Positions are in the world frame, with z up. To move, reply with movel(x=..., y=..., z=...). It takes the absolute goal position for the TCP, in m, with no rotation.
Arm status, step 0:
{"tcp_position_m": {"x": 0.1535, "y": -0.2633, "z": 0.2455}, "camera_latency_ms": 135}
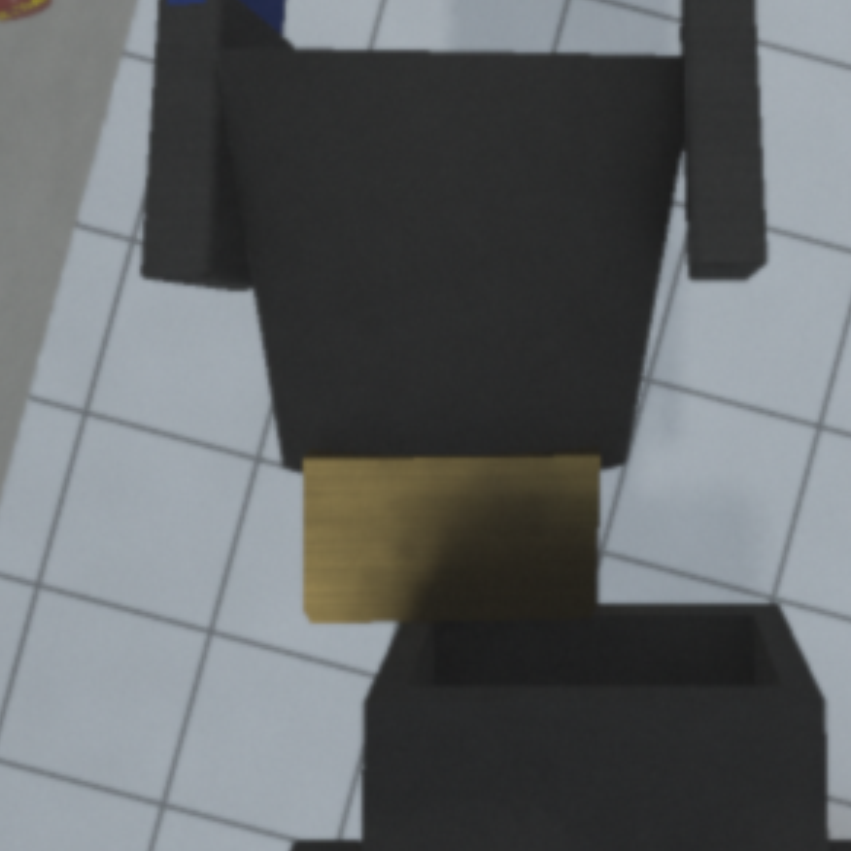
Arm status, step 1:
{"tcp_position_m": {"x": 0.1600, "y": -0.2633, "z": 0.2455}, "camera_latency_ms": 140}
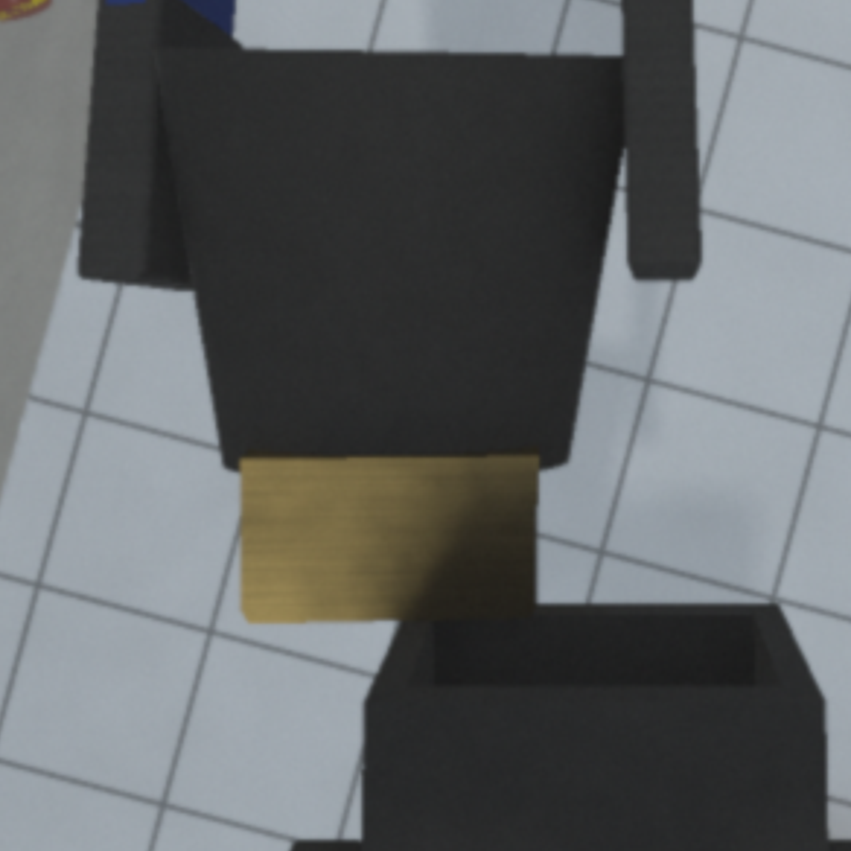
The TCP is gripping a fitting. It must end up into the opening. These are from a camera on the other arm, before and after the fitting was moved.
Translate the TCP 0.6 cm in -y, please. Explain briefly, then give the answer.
Now at {"x": 0.1600, "y": -0.2633, "z": 0.2455}
Move by {"x": 0.0000, "y": -0.0060, "z": 0.0000}
x: 0.1600 + 0.0000 = 0.1600
y: -0.2633 - 0.0060 = -0.2693
z: 0.2455 + 0.0000 = 0.2455
Final answer: movel(x=0.1600, y=-0.2693, z=0.2455)
